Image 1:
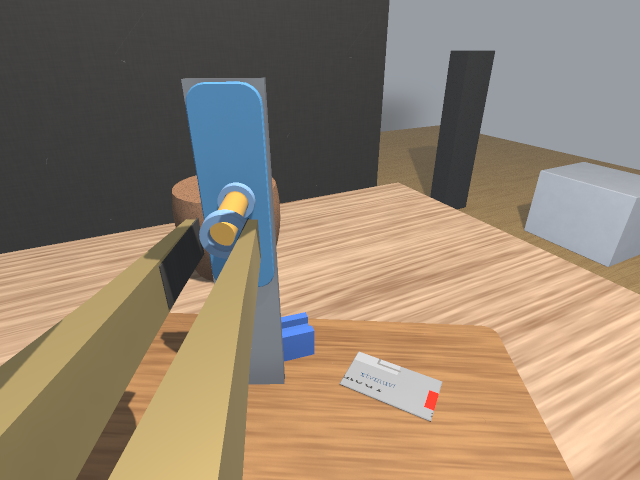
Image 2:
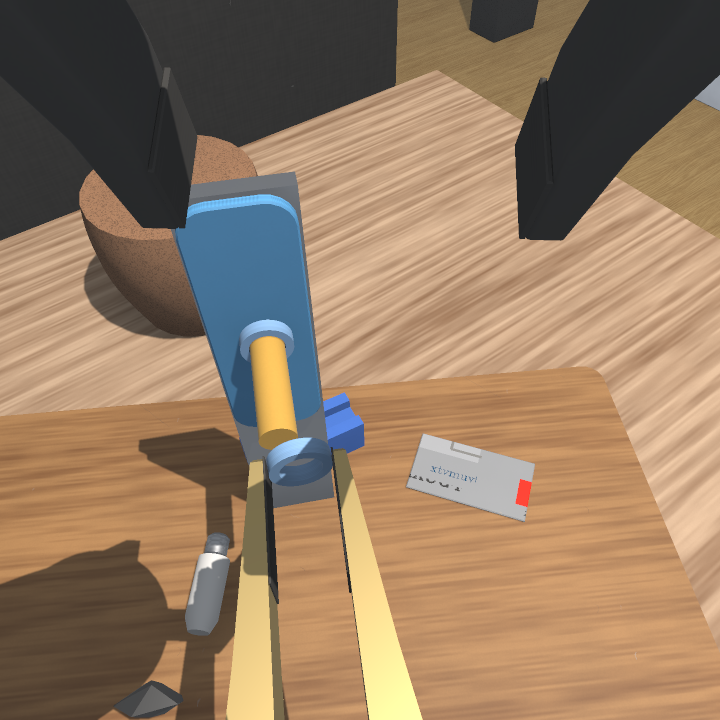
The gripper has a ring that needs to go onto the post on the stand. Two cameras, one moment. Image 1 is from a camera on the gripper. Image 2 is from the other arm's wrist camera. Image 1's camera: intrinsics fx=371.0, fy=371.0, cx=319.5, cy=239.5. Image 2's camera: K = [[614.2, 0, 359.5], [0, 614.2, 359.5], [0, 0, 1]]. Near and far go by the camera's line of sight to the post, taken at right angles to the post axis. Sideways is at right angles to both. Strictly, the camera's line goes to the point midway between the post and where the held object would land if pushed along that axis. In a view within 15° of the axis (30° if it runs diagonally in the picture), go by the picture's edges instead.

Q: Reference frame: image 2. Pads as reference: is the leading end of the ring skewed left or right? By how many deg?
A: left, 6°
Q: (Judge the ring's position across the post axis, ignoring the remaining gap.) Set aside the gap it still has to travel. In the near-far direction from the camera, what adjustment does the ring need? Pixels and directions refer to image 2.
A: Move it farther from the camera.
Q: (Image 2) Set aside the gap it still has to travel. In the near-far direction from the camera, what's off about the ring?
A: It's too near the camera.
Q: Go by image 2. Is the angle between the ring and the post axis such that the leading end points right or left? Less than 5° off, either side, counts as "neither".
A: neither
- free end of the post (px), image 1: (220, 235)
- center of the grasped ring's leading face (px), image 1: (226, 231)
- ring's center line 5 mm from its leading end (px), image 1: (224, 236)
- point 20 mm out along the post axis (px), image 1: (210, 255)
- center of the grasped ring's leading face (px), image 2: (298, 454)
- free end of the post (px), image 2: (278, 439)
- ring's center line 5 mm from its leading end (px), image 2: (300, 467)
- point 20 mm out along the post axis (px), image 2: (284, 489)
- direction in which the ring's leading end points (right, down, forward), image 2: [-0.24, -0.77, 0.59]
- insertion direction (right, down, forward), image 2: [-0.18, -0.77, 0.61]
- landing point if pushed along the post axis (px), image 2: (293, 424)
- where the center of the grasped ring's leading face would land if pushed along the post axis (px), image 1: (231, 220)
